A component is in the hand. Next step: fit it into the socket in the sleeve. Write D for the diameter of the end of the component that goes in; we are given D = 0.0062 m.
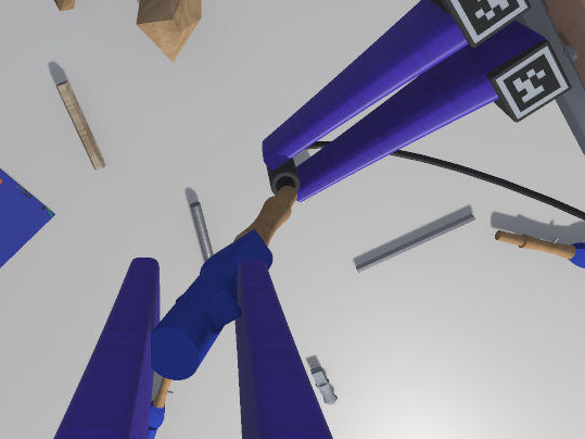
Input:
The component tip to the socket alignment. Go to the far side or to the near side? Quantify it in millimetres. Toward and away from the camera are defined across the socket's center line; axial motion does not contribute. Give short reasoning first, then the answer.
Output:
Tip at (287, 194), socket at (285, 185)
Gap along the axis ≈ 11.0 mm
Pushed straight in, it lands at (284, 180)
Its miss has a component of 5.2 px to the near side
Scale that way ≈ 2.71 px/mm
Offset = 5.2 / 2.71 = 1.9 mm
Answer: 1.9 mm to the far side
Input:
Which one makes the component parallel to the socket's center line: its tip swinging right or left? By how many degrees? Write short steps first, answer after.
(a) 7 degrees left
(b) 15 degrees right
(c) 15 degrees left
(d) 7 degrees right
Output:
Tip at (287, 194)
50 mm back along its center line: (248, 249)
If it were straight, that would be at (309, 282)
The difference has a component of 51.2 px left
At about 4.04 px/mm, that's 51.2 / 4.04 = 12.7 mm
Its back end leans asin(12.7 / 50) = 15° that way, so its tip points right
Answer: c
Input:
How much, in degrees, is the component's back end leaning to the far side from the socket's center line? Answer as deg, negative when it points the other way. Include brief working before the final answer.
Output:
Tip at (287, 194)
50 mm back along its center line: (248, 249)
If it were straight, that would be at (309, 282)
The difference has a component of 40.0 px to the near side
At about 3.37 px/mm, that's 40.0 / 3.37 = 11.9 mm
Its back end leans asin(11.9 / 50) = 14° that way, so its tip points to the far side
Answer: -14
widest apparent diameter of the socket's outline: 20 px
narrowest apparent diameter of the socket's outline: 18 px
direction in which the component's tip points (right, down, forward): [0.33, -0.37, 0.87]
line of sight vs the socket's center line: 26 degrees
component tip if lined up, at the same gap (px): (289, 200)
